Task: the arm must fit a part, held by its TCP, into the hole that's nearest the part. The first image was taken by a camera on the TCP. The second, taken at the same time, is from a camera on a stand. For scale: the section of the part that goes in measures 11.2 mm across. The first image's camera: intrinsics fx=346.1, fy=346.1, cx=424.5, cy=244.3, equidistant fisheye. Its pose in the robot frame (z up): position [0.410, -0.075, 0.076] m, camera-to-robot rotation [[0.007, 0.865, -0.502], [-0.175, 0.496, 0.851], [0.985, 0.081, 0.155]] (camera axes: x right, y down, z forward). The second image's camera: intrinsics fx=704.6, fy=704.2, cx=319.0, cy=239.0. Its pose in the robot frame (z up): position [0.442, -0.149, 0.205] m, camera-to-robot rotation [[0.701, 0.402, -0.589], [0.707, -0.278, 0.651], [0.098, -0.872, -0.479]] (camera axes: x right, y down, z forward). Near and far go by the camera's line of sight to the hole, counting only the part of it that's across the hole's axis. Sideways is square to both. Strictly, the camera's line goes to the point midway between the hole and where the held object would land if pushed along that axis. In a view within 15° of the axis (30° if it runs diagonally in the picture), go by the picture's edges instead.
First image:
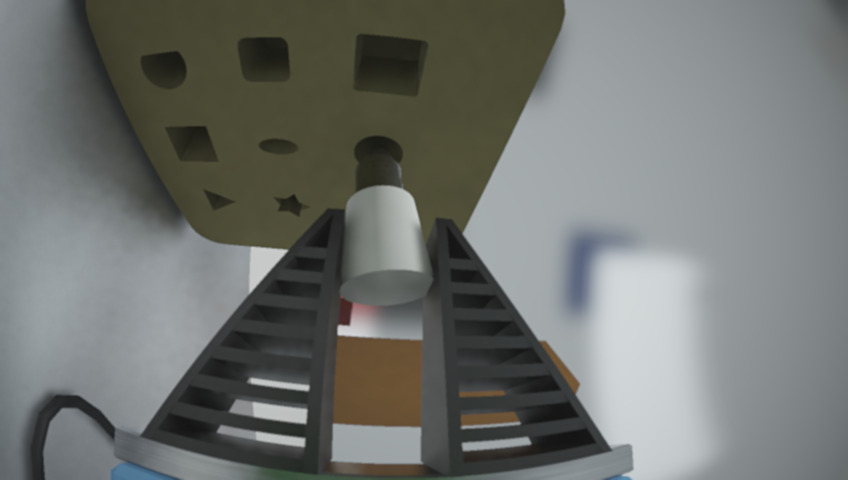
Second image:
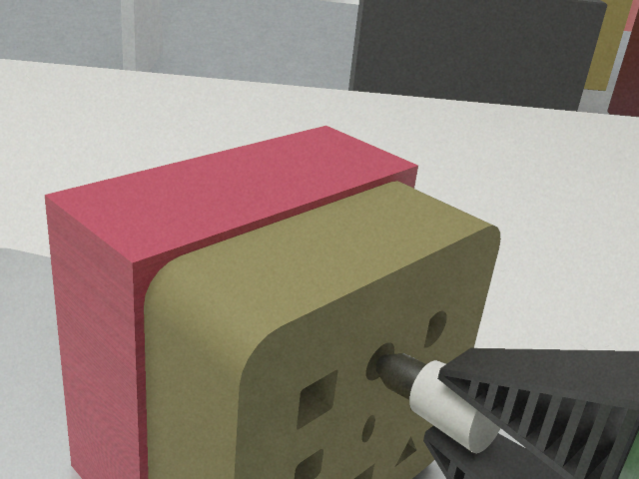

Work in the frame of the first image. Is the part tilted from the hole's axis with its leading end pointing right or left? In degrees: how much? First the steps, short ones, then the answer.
Leading end at [376, 155]
30 mm back along its center line: [384, 260]
If it were straight, that would be at [366, 259]
The difference has a component of 18.6 px right
At about 4.79 px/mm, that's 18.6 / 4.79 = 3.9 mm
Its rear end leans asin(3.9 / 30) = 7° that way, so its leading end points left
=> 7 degrees left
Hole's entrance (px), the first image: [378, 153]
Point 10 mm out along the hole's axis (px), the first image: [375, 183]
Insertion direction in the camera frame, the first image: [-0.01, -0.86, 0.50]
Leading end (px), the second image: [381, 363]
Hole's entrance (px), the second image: [380, 361]
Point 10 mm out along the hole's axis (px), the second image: [406, 379]
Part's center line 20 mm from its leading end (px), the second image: [437, 392]
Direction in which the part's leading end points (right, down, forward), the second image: [-0.71, -0.28, 0.64]
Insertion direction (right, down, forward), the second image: [-0.70, -0.40, 0.59]
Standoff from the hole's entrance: 0.5 mm
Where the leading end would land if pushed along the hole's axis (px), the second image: [380, 362]
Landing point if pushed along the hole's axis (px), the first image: [376, 153]
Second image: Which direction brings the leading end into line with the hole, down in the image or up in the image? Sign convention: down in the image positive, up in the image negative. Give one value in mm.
-0.3
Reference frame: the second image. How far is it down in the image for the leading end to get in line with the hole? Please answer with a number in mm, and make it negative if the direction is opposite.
-0.3
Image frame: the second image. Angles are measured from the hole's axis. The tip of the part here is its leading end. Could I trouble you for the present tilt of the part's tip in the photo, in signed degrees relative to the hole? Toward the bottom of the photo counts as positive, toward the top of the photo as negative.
+6°
